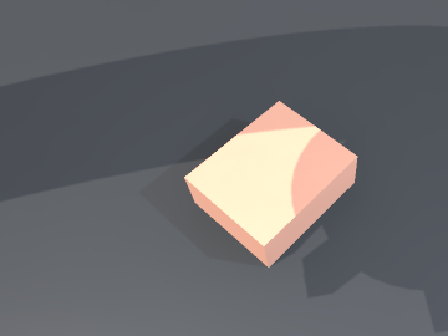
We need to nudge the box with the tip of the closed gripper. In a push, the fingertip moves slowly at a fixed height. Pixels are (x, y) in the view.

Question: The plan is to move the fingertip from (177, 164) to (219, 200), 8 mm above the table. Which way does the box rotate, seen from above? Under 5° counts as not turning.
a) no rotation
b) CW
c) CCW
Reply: c
